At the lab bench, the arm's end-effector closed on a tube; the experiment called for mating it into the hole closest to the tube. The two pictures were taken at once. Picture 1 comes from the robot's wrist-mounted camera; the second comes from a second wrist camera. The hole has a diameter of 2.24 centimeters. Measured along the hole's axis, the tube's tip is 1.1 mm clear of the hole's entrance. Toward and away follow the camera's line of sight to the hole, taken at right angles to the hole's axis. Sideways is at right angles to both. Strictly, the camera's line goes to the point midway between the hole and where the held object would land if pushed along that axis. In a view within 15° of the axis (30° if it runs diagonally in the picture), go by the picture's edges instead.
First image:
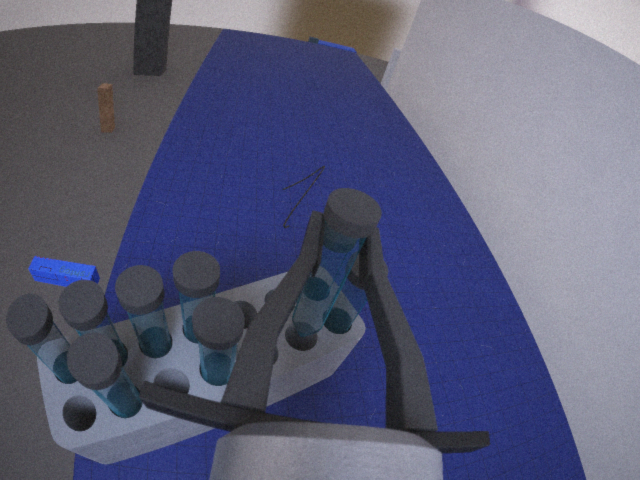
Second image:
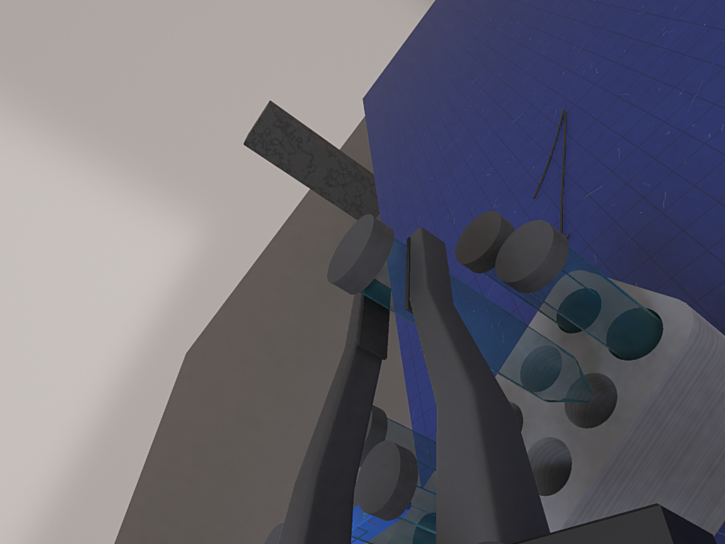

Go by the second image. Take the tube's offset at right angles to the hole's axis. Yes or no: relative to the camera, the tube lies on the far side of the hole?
Yes
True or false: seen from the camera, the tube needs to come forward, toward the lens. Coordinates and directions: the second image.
True
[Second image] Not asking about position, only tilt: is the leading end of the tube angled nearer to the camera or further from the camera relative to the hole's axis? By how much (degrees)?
nearer, 1°
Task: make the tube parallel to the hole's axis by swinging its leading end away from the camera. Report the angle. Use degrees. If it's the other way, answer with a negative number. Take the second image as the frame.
1
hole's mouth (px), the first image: (301, 336)
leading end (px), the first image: (302, 333)
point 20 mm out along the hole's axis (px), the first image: (308, 321)
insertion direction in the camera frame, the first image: [-0.25, 0.69, 0.67]
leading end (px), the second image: (587, 396)
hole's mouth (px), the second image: (589, 399)
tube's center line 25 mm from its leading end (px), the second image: (543, 368)
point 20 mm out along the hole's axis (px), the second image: (555, 378)
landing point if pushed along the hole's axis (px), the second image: (589, 397)
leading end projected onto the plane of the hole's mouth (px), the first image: (301, 334)
